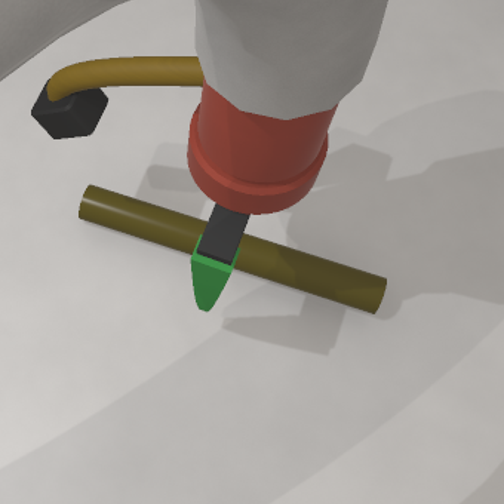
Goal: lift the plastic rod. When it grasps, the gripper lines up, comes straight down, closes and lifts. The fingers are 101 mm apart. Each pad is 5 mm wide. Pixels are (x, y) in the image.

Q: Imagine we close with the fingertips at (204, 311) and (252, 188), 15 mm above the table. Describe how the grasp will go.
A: It's held firmly, and lifts cleanly.
